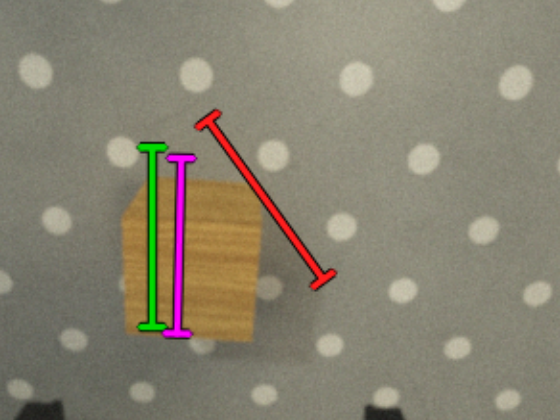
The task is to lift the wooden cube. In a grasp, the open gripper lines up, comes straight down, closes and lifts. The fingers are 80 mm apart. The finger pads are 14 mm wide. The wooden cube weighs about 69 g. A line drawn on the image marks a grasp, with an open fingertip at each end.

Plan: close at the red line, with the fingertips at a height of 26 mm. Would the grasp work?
No
